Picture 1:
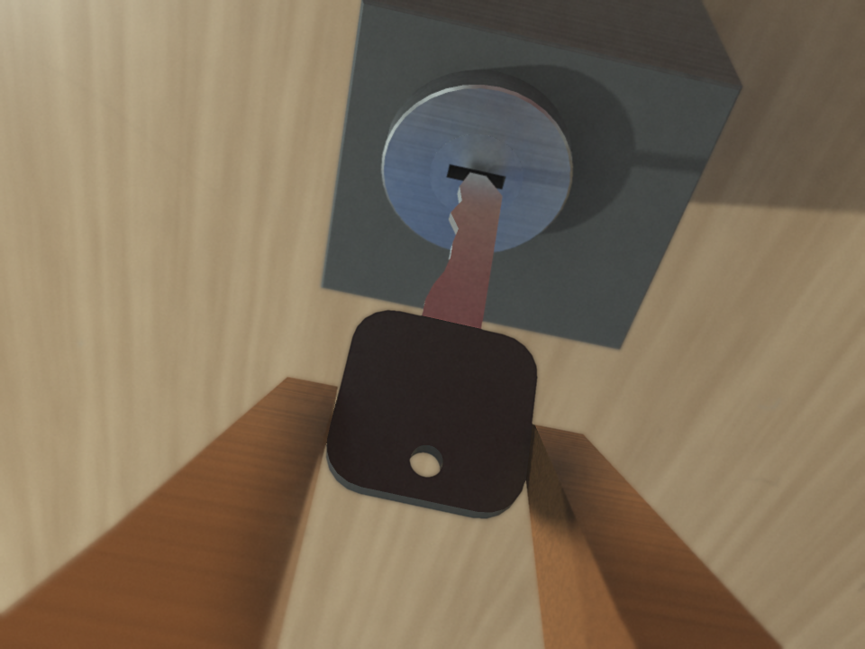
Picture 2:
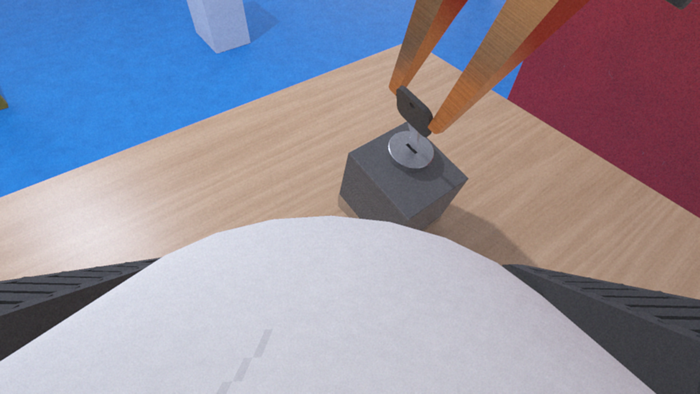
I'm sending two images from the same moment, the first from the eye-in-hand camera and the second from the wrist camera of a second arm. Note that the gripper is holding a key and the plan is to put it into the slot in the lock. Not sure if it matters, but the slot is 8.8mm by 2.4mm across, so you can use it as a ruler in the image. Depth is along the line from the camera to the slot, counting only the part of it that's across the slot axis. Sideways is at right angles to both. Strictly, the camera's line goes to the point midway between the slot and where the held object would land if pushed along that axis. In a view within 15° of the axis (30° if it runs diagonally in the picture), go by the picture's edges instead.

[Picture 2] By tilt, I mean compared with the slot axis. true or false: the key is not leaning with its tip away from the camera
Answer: false

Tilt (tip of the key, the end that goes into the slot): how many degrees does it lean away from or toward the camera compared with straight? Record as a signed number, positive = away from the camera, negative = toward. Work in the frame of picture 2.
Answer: 17.2°

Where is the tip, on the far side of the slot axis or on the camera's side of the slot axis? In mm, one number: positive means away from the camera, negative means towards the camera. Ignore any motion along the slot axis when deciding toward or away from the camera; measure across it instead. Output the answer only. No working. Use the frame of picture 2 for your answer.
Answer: 1

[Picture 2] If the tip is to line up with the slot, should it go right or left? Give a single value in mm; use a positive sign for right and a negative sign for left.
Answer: 0

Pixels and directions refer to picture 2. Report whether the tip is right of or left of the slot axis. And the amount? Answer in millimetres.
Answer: 0 mm
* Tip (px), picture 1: [477, 178]
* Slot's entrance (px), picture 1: [476, 176]
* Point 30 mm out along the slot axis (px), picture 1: [465, 296]
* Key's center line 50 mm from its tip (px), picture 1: [419, 493]
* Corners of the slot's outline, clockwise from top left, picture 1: [449, 163], [506, 176], [502, 189], [446, 177]
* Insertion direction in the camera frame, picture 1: [0.08, -0.64, 0.77]
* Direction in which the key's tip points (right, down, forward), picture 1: [0.16, -0.85, 0.50]
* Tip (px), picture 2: [413, 146]
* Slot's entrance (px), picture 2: [411, 148]
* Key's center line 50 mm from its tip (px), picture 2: [414, 99]
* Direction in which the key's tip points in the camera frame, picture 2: [0.15, 0.33, 0.93]
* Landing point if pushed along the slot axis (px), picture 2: [412, 148]
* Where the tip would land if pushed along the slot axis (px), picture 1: [477, 172]
